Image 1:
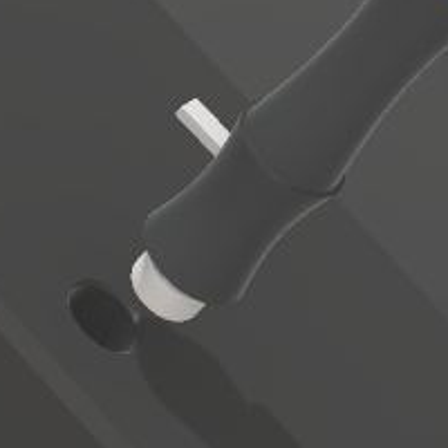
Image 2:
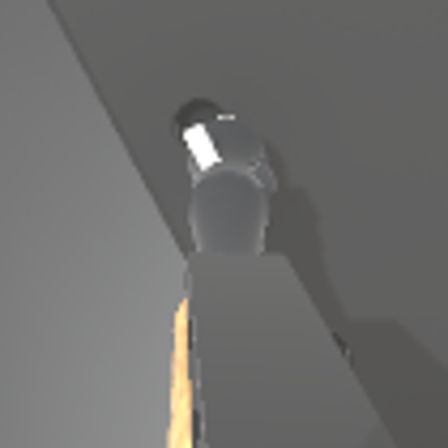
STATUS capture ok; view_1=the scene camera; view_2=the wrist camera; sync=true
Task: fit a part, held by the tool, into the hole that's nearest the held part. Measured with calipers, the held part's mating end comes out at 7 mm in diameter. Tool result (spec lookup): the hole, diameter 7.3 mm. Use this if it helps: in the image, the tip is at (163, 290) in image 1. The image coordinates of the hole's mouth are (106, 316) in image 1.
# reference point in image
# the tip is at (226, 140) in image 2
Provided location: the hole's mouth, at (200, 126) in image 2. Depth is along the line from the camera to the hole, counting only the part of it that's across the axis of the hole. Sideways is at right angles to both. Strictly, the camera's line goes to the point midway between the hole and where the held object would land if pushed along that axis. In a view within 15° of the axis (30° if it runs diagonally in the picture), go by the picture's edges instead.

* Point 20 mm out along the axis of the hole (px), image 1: (243, 175)
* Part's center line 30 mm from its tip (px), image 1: (361, 72)
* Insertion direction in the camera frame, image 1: [-0.61, 0.62, 0.50]
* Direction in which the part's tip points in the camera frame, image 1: [-0.56, 0.62, 0.54]
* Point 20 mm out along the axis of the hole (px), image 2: (208, 195)
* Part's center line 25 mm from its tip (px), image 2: (228, 235)
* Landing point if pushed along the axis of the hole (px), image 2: (223, 127)
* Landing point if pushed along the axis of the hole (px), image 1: (135, 319)
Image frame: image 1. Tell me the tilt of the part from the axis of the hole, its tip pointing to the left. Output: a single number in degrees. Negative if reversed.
-2
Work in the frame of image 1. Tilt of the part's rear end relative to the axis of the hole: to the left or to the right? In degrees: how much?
Left, 2 degrees
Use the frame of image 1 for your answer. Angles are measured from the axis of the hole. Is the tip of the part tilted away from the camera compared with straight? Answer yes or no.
yes
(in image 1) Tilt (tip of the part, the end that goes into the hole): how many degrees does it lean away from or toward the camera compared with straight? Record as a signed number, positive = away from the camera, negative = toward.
3°
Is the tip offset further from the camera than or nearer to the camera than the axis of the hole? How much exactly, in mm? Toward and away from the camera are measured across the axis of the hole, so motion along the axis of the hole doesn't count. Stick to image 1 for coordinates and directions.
Further, 2.7 mm
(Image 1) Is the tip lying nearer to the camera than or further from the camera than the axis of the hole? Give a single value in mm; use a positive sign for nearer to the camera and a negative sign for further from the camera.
-2.7
